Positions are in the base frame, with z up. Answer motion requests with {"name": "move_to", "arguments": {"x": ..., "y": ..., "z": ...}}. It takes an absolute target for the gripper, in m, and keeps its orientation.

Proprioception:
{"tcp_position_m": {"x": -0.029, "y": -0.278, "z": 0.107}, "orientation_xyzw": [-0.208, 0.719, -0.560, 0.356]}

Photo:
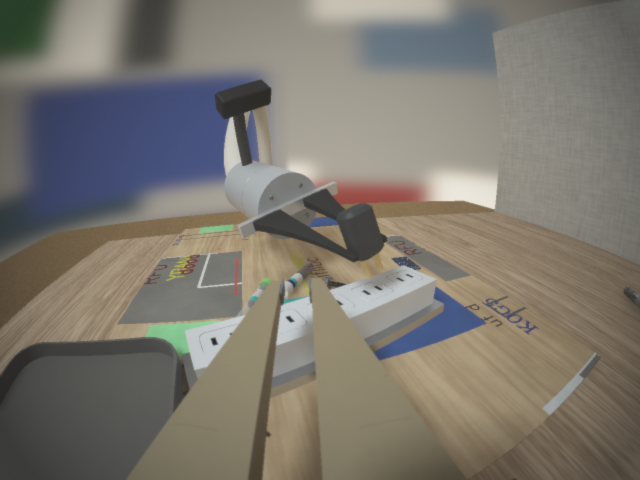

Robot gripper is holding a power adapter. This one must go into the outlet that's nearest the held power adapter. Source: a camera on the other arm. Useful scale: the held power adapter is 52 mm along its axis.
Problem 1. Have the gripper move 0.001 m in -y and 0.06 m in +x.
{"name": "move_to", "arguments": {"x": 0.031, "y": -0.279, "z": 0.107}}
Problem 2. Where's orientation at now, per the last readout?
[-0.208, 0.719, -0.560, 0.356]
